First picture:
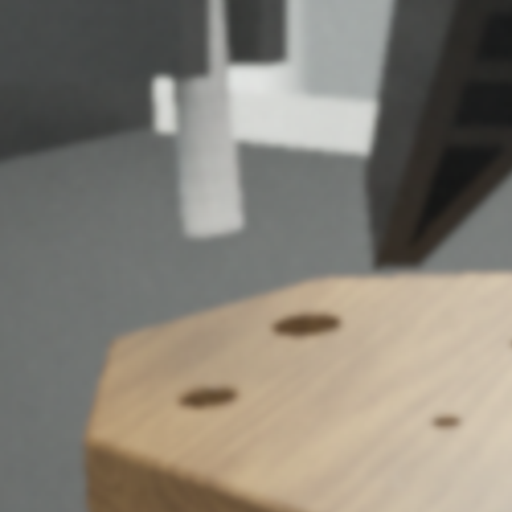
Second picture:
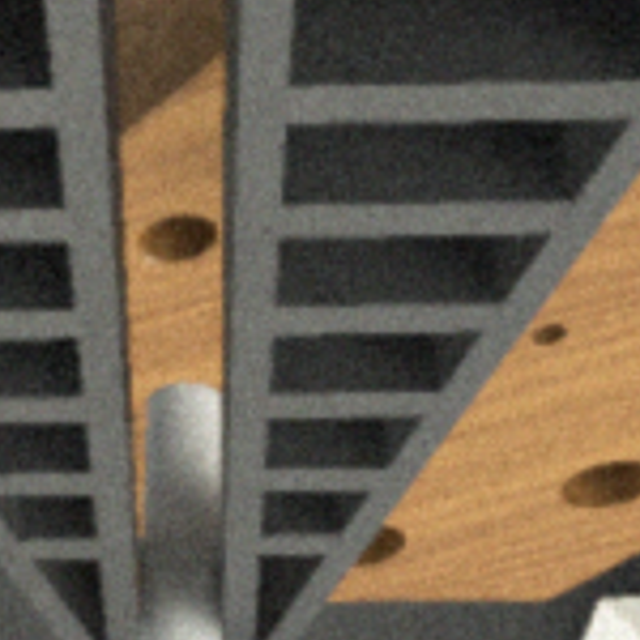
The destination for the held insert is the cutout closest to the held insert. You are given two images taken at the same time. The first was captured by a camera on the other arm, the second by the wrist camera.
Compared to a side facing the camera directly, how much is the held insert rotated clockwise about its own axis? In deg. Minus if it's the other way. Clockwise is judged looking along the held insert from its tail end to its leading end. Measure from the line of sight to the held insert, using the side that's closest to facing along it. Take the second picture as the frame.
-1
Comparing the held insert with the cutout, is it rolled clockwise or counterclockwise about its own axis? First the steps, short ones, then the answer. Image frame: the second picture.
Across its leading end, its midline runs from (147, 401) to (221, 402)
Matched to the cutout, that would run from (150, 411) to (218, 392)
So it's rolled about 23° clockwise
Answer: Clockwise
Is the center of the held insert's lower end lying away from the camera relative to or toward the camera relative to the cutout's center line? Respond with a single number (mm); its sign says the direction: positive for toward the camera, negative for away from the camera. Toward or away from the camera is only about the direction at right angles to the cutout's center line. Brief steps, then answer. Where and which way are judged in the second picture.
The second picture: leading end at (184, 401), cutout at (178, 241)
The first picture: leading end at (213, 228), cutout at (207, 396)
Let g be the gap along the axis, d the offset away from the second picture's camera, and s the offset to the right in the second picture
s ≈ 0.6 mm
In the second picture it looks 15.1 mm out along the axis: 0.71 g + 0.71 d = 15.1
In the first picture it looks 18.7 mm out along the axis: 0.95 g - 0.23 d + 0.21 s = 18.7
Solving: g = 19.9 mm, d = 1.4 mm
Answer: -1.4
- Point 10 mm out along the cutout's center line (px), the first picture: (203, 312)
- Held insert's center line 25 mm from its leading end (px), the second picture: (180, 608)
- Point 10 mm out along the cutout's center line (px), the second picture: (178, 314)
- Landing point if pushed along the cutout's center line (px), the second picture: (184, 251)
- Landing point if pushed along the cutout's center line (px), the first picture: (220, 397)
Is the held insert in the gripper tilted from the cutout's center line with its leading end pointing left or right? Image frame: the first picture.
Right
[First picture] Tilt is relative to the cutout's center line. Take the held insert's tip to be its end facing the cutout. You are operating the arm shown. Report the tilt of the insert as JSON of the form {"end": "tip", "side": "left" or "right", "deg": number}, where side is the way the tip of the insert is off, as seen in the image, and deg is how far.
{"end": "tip", "side": "right", "deg": 3}
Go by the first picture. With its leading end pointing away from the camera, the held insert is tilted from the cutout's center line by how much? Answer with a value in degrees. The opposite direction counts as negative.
-2
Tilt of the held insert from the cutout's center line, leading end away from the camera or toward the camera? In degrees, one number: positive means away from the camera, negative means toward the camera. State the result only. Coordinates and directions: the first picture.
-2
